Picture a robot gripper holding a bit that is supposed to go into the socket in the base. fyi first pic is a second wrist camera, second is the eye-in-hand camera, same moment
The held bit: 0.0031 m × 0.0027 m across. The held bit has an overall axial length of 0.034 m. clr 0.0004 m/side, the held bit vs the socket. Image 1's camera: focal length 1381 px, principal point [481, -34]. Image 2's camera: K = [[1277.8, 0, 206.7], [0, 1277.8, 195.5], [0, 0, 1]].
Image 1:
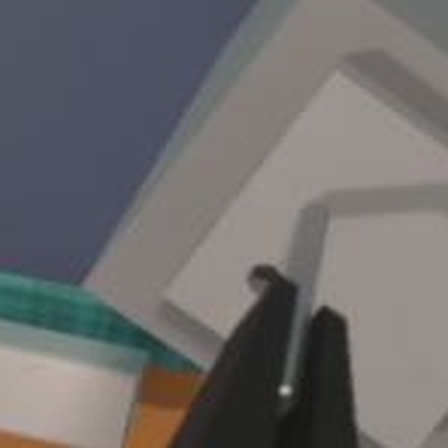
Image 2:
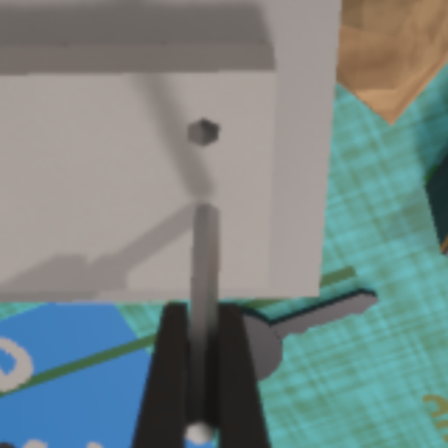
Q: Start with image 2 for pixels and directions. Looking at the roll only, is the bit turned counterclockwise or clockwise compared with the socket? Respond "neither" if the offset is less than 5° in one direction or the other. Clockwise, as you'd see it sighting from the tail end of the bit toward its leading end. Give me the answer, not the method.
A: Clockwise

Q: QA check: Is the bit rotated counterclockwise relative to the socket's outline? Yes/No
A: No

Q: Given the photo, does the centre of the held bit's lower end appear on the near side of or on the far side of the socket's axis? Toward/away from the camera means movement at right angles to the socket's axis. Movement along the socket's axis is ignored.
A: Far side

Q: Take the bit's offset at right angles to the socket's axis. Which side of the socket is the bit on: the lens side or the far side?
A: the far side

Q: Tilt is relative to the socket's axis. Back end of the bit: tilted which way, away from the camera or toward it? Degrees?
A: Toward the camera, 5°

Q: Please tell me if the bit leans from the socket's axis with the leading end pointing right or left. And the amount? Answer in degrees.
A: 2° right

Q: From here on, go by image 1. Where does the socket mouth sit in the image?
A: [264, 280]

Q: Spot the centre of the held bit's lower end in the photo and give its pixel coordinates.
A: [315, 212]

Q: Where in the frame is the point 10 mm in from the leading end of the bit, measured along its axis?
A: [305, 259]

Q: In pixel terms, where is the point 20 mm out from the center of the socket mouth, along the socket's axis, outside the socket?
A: [238, 368]

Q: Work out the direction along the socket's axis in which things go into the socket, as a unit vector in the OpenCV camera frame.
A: [-0.04, -0.18, 0.98]

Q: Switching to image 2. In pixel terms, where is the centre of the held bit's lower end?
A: [206, 213]

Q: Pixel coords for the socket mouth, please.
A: [203, 132]

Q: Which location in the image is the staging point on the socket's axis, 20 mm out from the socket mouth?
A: [208, 258]

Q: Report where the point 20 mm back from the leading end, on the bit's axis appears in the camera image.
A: [203, 331]

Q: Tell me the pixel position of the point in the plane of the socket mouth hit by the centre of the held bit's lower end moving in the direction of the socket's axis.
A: [206, 203]

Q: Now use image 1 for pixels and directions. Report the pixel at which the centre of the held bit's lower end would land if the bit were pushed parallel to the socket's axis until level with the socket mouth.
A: [316, 207]

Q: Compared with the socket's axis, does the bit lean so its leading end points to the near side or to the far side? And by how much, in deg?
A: 5° to the near side

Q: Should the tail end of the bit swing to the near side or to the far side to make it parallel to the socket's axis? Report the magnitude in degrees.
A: 5° to the near side
